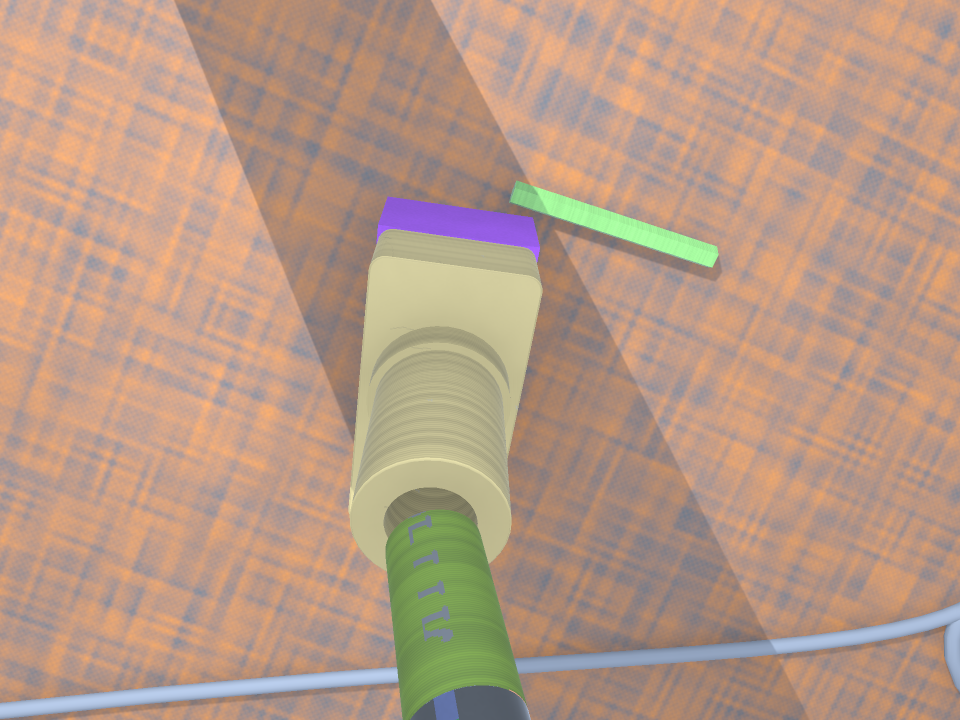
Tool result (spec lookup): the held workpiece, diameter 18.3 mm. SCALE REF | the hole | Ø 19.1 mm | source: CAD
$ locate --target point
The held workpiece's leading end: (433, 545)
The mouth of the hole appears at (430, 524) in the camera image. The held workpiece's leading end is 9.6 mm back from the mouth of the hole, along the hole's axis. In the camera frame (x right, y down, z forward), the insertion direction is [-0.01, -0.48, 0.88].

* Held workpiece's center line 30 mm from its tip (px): (458, 681)
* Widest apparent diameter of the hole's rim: 94 px
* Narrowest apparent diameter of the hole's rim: 72 px
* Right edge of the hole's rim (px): (477, 527)
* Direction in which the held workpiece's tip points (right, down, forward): [-0.18, -0.48, 0.86]
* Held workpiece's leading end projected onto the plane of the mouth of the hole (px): (435, 512)
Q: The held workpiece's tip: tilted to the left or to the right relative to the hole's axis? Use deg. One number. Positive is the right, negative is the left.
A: -10
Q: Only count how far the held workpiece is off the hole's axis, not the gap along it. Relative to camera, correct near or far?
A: Far
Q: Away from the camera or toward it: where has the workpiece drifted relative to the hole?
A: Toward it
